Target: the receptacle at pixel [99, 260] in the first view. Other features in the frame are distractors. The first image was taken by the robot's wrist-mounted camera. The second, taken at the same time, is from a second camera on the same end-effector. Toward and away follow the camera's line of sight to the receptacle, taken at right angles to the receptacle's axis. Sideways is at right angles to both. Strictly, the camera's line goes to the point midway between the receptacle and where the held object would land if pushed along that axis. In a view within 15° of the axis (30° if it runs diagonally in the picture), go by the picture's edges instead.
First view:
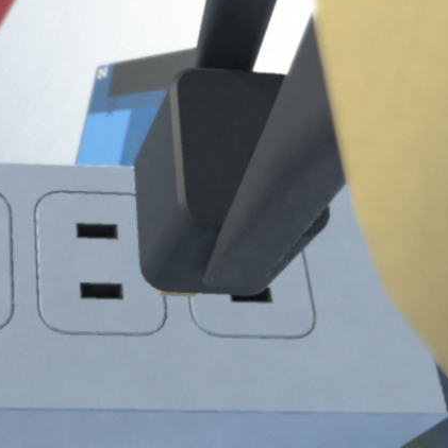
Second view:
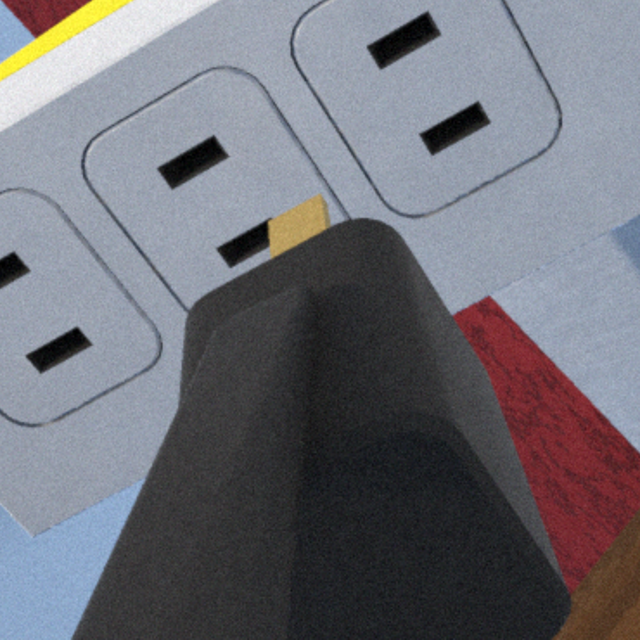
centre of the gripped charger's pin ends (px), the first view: [173, 258]
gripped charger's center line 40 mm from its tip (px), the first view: [244, 154]
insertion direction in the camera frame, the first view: [-0.09, 0.50, 0.86]
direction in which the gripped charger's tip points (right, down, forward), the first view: [-0.10, 0.43, 0.90]
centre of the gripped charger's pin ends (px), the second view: [327, 253]
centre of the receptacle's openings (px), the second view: [222, 203]
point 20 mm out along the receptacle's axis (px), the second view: [211, 289]
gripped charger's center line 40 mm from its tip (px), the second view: [376, 561]
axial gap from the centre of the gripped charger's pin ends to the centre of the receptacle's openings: 14 mm
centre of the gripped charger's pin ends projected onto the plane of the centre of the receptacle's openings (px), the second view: [321, 200]
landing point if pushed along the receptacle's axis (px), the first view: [156, 290]

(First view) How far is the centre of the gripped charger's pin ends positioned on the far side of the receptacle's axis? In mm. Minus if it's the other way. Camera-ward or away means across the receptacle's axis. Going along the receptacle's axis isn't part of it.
-1

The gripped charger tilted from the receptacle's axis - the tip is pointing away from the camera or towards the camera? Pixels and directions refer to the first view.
away

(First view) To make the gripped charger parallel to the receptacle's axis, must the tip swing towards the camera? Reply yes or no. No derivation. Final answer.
yes

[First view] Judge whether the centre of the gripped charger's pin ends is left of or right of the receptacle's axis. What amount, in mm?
right, 12 mm

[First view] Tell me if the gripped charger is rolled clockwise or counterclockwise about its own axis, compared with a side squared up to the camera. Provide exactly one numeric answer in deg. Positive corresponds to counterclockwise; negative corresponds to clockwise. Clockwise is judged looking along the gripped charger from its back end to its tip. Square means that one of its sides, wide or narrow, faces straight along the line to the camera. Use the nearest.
35

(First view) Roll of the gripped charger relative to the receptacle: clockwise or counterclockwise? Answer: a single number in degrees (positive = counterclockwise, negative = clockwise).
-1

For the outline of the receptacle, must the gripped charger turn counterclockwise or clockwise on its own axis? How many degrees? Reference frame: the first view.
counterclockwise, 1 deg
